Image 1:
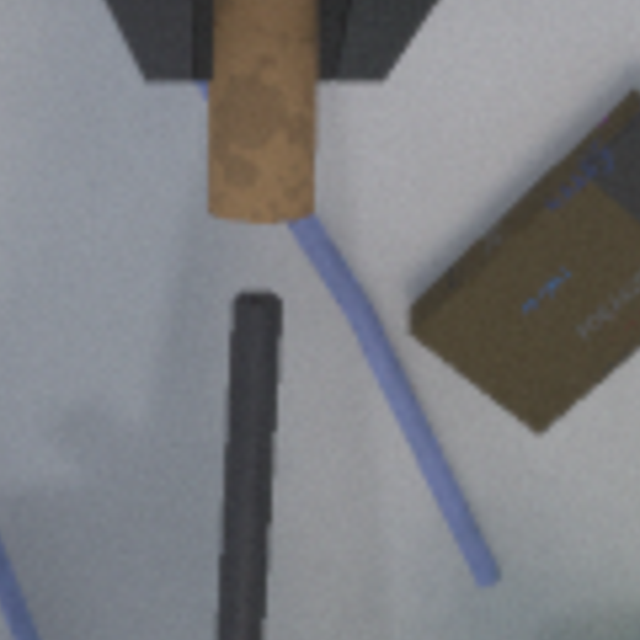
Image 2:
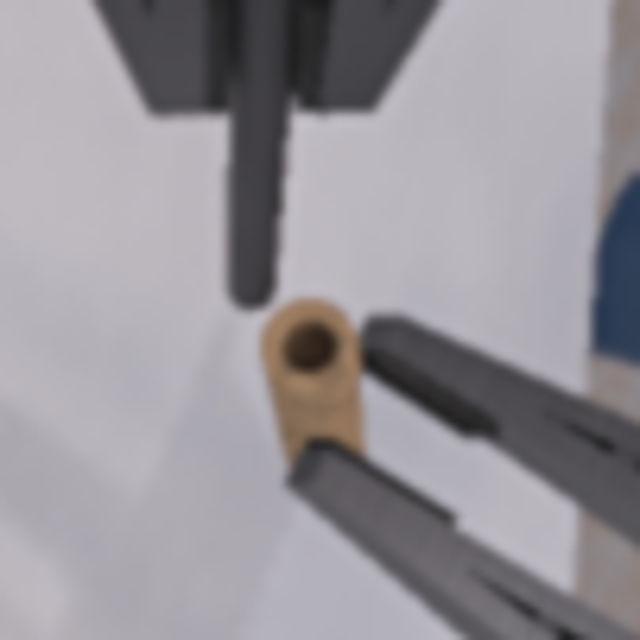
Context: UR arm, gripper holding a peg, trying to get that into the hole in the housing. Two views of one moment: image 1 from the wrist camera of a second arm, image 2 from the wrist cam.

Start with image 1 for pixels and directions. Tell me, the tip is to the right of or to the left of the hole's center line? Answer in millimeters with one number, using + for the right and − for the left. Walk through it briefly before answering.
Tip at (258, 293), hole at (261, 210)
Gap along the axis ≈ 8.5 mm
Pushed straight in, it lands at (259, 196)
Its miss has a component of 2.7 px to the left
Scale that way ≈ 11.91 px/mm
Offset = 2.7 / 11.91 = 0.2 mm
Answer: -0.2
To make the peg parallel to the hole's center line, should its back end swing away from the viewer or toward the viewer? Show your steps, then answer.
Tip at (258, 293)
30 mm back along its center line: (241, 613)
If it were straight, that would be at (254, 604)
The difference has a component of 10.8 px toward the viewer
At about 4.67 px/mm, that's 10.8 / 4.67 = 2.3 mm
Its back end leans asin(2.3 / 30) = 4° that way, so its tip points away from the viewer
Answer: Away
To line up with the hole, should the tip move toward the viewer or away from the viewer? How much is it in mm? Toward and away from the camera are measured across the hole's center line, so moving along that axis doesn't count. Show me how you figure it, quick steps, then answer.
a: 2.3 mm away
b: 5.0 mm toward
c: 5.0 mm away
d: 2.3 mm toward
Image 1: tip at (258, 293), hole at (261, 210)
Image 2: tip at (251, 289), hole at (308, 344)
Let g be the gap along the axis, d the offset away from image 1's camera, and s the offset to the right in image 1
s ≈ -0.2 mm
In image 1 it looks 7.1 mm out along the axis: 0.97 g - 0.23 d = 7.1
In image 2 it looks -4.1 mm across the axis (right is positive): -0.84 d - 0.54 s = -4.1
Solving: g = 8.5 mm, d = 5.0 mm
Answer: b
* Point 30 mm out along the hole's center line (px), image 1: (258, 542)
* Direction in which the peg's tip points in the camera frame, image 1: [0.04, -0.94, -0.33]
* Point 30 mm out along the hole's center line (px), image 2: (290, 223)
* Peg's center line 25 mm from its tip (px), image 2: (256, 176)
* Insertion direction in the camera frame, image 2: [0.10, 0.20, 0.97]
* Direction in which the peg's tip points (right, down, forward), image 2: [0.01, 0.21, 0.98]
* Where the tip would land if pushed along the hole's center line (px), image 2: (258, 320)
